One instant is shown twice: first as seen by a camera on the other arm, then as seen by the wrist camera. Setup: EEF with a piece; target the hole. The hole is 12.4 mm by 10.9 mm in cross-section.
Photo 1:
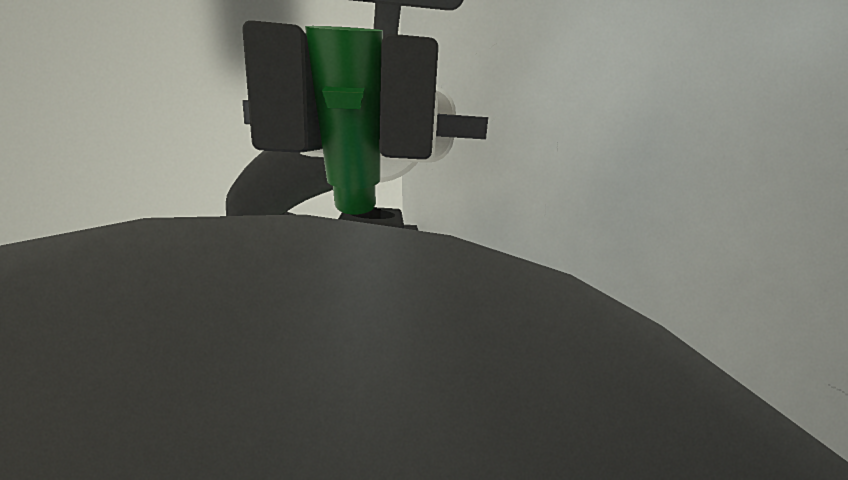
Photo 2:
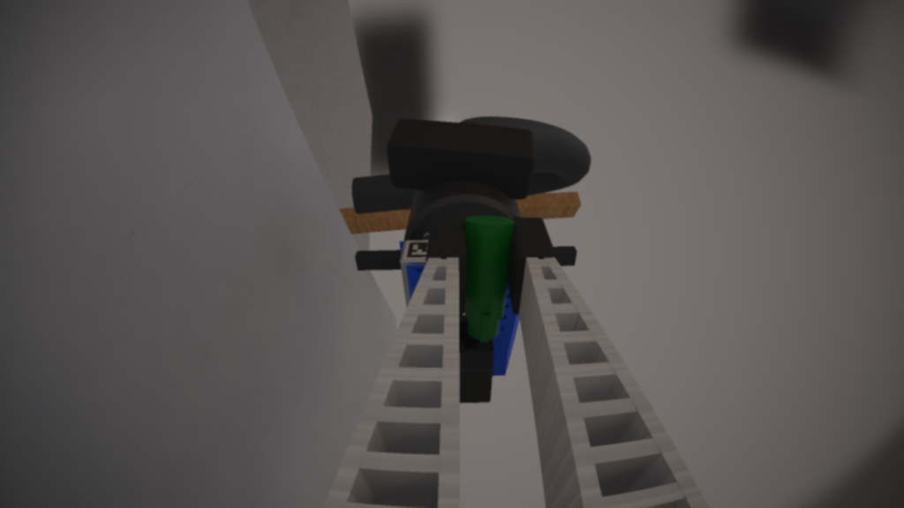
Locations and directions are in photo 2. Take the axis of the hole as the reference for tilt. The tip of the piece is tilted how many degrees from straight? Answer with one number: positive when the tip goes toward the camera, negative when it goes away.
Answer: +17°
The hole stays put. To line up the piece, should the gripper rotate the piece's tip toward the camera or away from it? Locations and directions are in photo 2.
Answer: Rotate the tip 17° away from the camera.
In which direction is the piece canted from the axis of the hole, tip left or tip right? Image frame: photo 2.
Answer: left
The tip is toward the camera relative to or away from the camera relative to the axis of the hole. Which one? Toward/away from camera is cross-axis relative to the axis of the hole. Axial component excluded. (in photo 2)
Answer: toward
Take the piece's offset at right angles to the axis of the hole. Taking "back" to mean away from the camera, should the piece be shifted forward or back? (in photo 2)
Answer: back
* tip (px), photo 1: (355, 205)
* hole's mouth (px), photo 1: (372, 213)
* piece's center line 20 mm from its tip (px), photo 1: (350, 117)
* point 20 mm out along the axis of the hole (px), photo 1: (376, 123)
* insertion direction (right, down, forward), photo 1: [-0.08, 0.95, 0.29]
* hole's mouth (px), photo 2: (469, 332)
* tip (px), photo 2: (482, 332)
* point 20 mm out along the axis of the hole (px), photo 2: (469, 283)
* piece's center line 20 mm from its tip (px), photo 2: (486, 272)
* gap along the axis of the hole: 1.5 mm
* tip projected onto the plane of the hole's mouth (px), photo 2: (482, 335)
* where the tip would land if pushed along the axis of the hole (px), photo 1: (355, 211)
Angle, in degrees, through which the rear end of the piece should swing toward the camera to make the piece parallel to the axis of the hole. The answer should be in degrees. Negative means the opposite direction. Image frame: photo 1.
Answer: -17
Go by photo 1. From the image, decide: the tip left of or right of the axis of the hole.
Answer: left
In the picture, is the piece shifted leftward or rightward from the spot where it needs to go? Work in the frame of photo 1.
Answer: It's shifted leftward.
